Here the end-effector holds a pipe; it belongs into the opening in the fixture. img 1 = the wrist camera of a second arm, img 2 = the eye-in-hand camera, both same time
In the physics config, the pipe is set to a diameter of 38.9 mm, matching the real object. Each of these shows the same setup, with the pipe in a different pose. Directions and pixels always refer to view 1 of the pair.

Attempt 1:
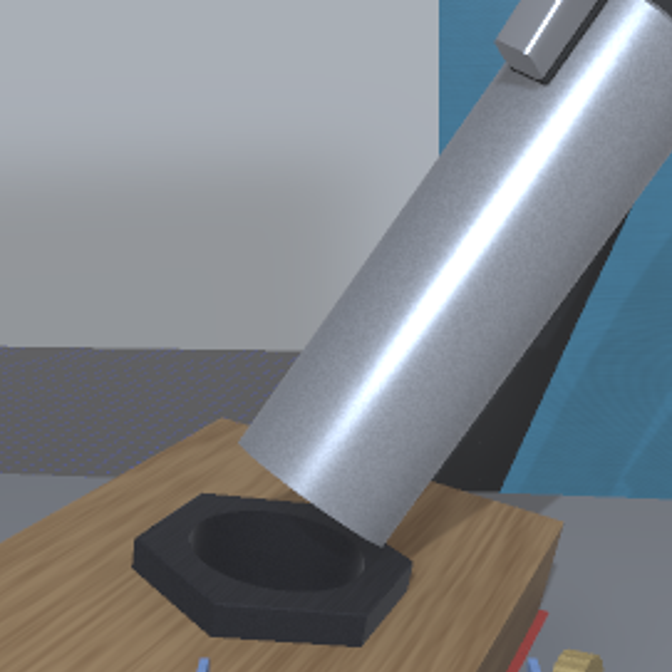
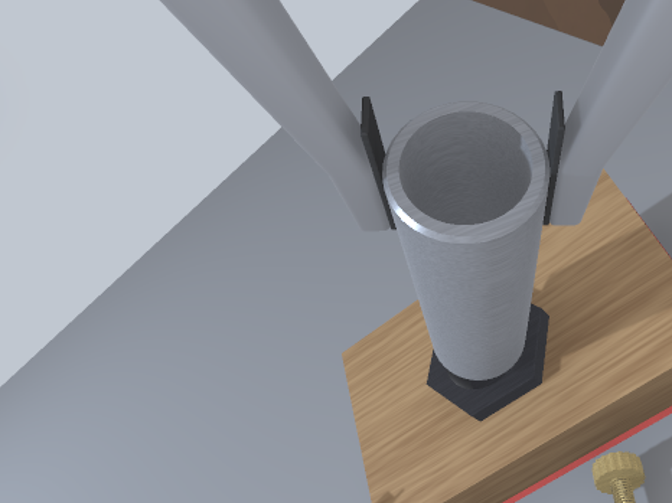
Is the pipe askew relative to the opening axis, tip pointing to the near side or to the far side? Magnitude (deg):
near side, 18°
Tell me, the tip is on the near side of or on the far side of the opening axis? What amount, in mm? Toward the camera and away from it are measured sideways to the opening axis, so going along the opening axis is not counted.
far side, 3.6 mm
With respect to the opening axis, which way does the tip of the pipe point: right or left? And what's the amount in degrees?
left, 26°
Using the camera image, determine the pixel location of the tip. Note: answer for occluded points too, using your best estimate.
[311, 494]
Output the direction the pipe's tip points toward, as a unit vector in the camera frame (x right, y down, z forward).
[-0.59, 0.80, 0.13]
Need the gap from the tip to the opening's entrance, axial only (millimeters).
12.7 mm

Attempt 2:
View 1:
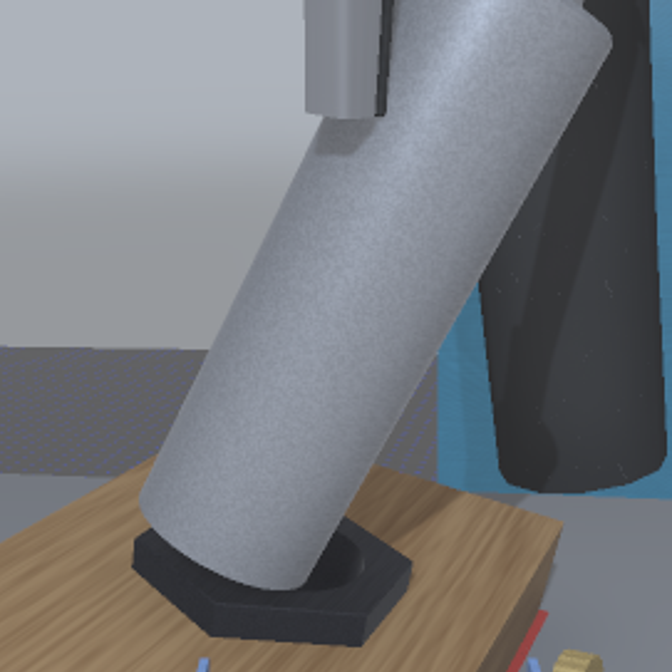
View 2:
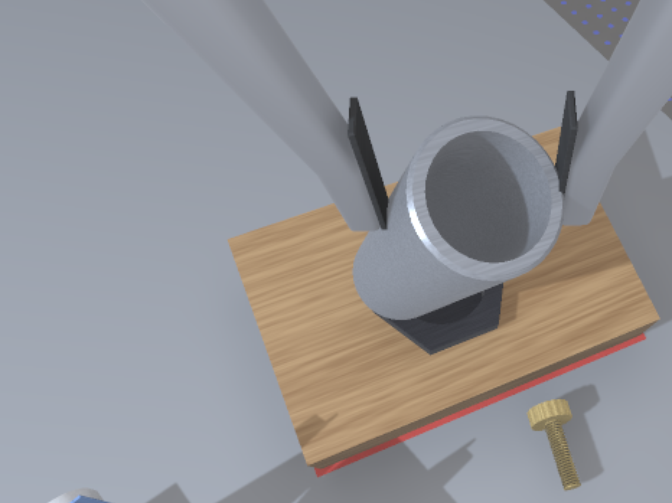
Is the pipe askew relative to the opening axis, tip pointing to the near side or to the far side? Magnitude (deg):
near side, 2°
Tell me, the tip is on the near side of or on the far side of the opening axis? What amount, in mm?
near side, 11.9 mm
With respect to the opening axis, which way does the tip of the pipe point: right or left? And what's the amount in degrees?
left, 18°
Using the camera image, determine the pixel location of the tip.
[225, 534]
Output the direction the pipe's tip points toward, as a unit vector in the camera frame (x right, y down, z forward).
[-0.47, 0.79, 0.38]
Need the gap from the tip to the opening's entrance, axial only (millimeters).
7.1 mm

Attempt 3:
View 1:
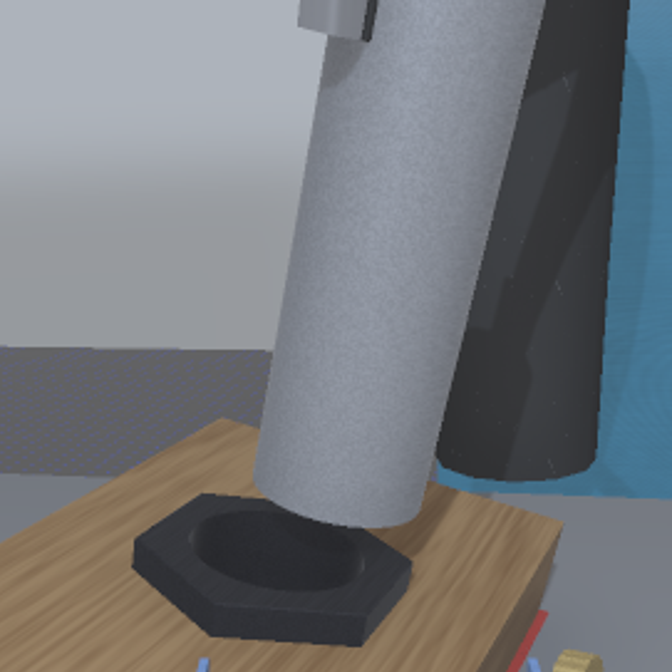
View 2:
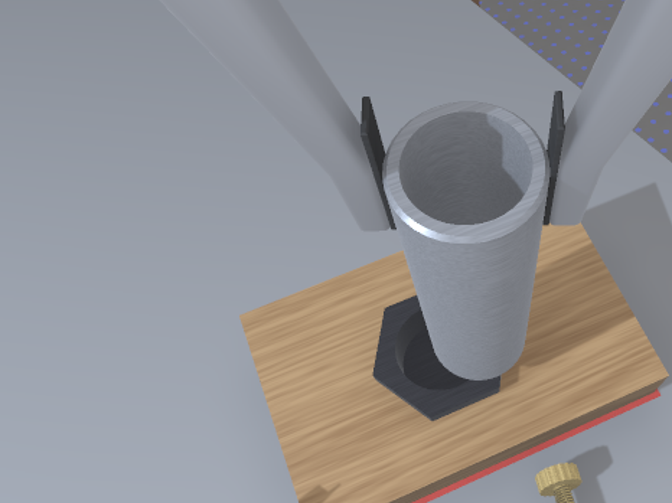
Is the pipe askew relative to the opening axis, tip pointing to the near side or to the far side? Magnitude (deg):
0°
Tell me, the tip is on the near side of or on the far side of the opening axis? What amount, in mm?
far side, 13.3 mm
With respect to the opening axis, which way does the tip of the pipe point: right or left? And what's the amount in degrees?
left, 1°
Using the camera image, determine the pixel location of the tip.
[337, 489]
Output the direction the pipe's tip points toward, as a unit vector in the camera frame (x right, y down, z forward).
[-0.19, 0.87, 0.46]
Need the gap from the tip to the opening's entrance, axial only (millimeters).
11.0 mm

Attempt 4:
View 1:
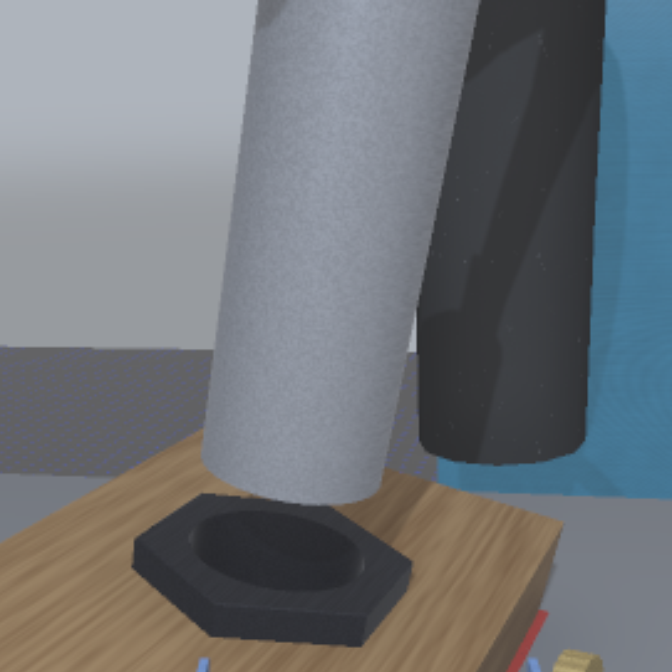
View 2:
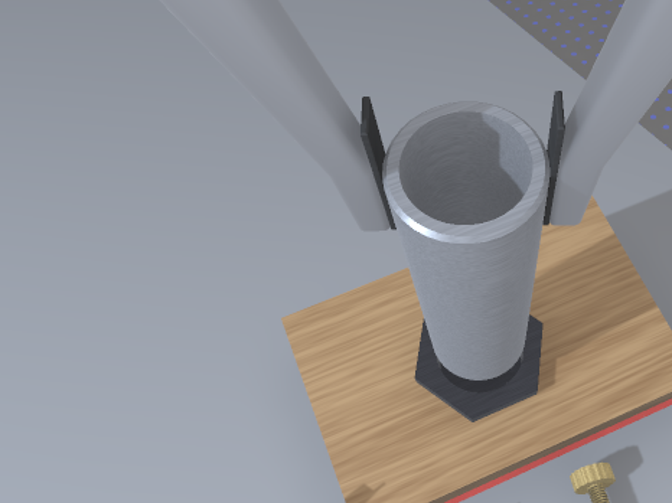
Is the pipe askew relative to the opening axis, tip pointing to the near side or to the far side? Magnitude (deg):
0°
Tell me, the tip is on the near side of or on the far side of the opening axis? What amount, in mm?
0.0 mm
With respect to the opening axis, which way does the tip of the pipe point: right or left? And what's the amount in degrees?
0°
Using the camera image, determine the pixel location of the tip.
[291, 466]
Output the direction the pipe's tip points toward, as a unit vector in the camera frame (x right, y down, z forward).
[-0.17, 0.87, 0.46]
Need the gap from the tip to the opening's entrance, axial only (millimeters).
19.8 mm

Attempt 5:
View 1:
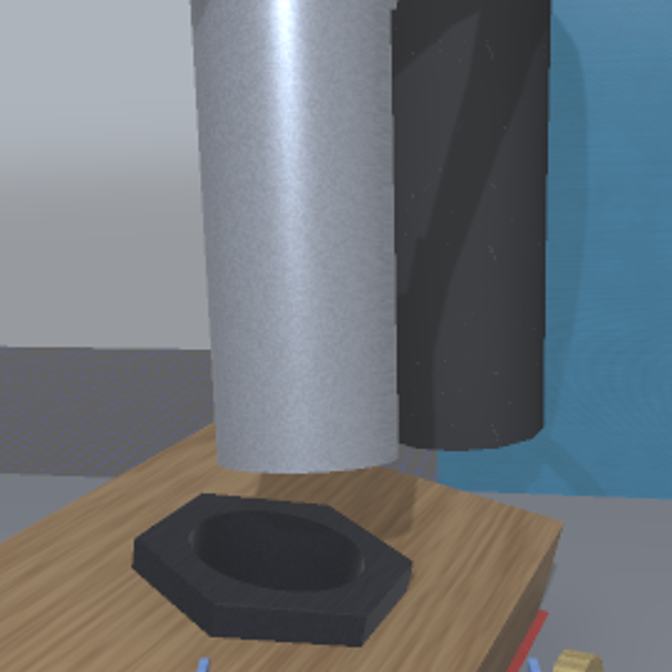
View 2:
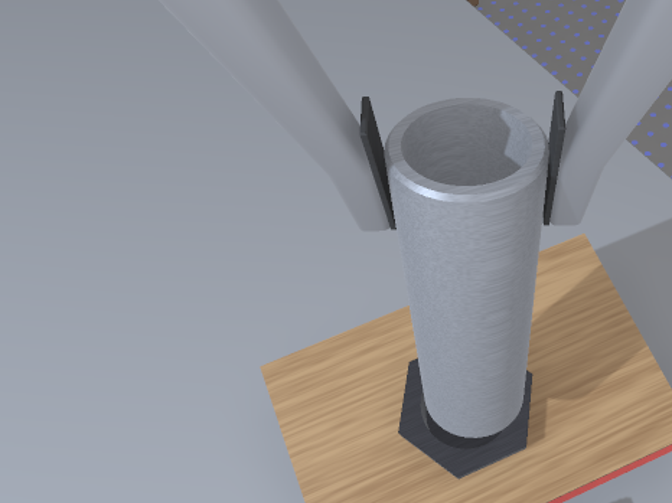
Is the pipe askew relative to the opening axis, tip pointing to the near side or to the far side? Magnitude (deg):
near side, 13°
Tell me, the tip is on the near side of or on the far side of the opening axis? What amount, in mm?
far side, 2.5 mm
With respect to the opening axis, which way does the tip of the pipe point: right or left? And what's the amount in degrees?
right, 12°
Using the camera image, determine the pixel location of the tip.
[308, 458]
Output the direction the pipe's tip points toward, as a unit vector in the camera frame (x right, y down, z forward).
[0.03, 0.96, 0.27]
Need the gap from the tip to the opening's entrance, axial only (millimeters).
21.2 mm

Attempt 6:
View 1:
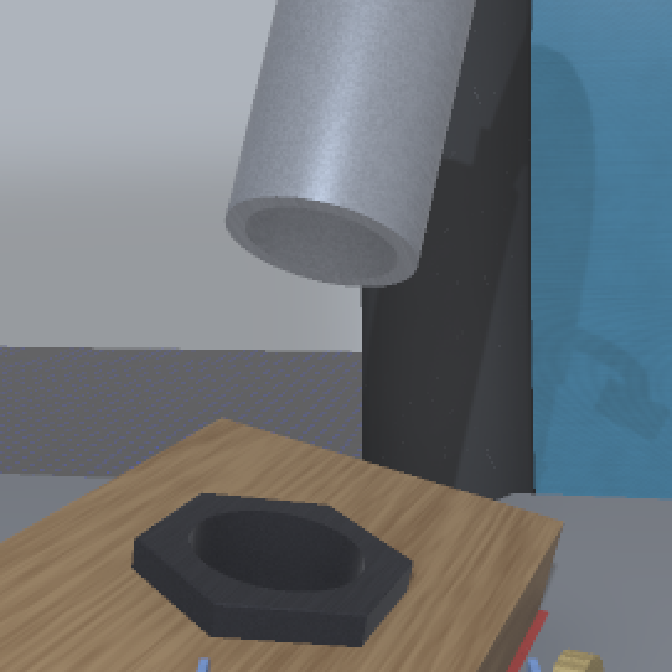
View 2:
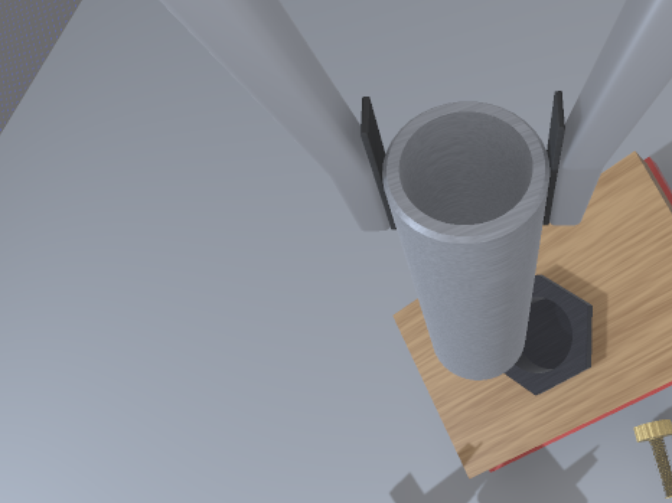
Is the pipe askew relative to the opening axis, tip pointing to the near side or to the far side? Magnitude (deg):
near side, 33°
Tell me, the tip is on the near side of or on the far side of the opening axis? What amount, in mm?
far side, 2.5 mm
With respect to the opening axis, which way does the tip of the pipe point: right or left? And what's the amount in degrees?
left, 3°
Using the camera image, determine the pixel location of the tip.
[321, 245]
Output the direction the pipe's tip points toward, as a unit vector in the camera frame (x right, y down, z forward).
[-0.21, 0.97, -0.10]
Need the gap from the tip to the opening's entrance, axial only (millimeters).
65.8 mm
